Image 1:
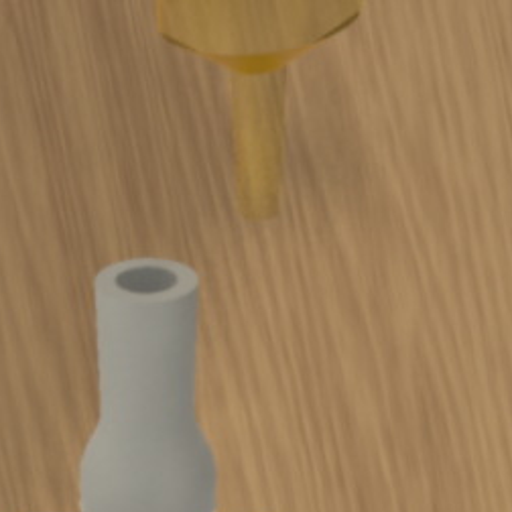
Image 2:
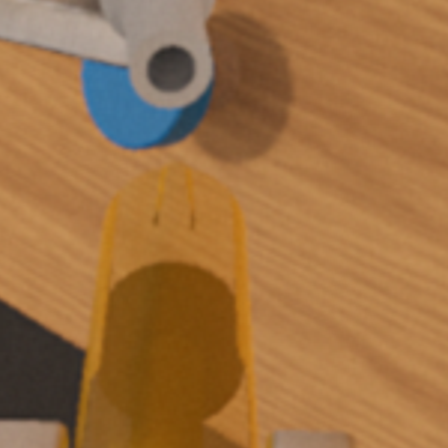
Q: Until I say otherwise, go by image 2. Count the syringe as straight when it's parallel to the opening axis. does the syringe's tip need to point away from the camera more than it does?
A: no
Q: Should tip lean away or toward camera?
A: toward
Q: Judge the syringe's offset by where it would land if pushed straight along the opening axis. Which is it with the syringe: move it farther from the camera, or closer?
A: Move it closer to the camera, 9 mm.
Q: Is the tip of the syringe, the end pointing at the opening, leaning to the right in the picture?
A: Yes
